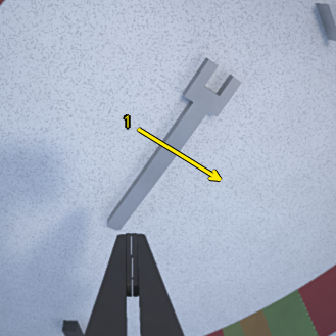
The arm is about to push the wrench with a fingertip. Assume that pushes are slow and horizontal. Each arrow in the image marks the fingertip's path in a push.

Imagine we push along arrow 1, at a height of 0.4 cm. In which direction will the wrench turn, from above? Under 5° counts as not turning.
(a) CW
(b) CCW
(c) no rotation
a
